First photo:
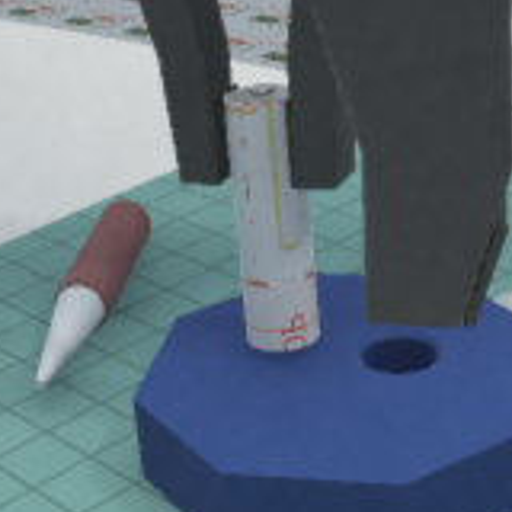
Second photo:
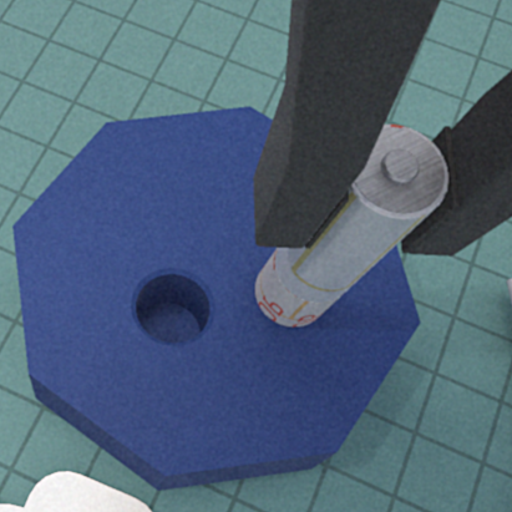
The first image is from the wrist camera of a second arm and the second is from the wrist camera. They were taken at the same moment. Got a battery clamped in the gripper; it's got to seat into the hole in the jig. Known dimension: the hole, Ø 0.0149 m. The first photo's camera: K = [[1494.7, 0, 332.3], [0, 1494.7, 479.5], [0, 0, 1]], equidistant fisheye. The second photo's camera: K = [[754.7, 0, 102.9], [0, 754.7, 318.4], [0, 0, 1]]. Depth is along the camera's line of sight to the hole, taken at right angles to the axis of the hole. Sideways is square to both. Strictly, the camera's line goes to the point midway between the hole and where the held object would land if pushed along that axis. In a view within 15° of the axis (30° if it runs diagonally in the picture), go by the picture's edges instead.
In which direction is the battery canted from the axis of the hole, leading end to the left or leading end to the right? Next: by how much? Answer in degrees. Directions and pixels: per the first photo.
Right, 1 deg

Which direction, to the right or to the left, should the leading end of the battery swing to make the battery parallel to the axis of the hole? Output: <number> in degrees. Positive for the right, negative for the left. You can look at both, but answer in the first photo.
-1
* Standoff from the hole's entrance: 1.5 mm

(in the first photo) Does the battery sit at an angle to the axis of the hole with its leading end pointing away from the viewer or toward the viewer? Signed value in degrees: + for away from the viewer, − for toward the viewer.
-5
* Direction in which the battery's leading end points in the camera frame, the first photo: [0.07, 0.86, 0.50]
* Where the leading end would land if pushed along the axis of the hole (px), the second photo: (288, 295)

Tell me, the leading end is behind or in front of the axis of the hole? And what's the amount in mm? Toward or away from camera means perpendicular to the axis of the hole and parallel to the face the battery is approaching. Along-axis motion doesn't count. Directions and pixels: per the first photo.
Behind, 5.4 mm

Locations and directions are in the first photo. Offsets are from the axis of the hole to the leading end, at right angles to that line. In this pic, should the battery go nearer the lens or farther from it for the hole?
Nearer
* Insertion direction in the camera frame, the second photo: [-0.01, 0.36, 0.93]
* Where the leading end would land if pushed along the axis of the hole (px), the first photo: (284, 344)
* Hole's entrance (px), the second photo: (173, 306)
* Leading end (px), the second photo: (290, 292)
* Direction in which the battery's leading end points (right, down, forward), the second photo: [-0.05, 0.30, 0.95]
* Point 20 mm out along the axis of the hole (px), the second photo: (184, 262)
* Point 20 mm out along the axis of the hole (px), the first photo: (397, 260)
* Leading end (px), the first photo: (283, 337)
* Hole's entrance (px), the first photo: (399, 352)
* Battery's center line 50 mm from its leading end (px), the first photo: (262, 92)
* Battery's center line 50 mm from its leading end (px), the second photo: (397, 169)

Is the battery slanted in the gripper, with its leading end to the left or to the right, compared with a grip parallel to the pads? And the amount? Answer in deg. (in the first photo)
0 deg
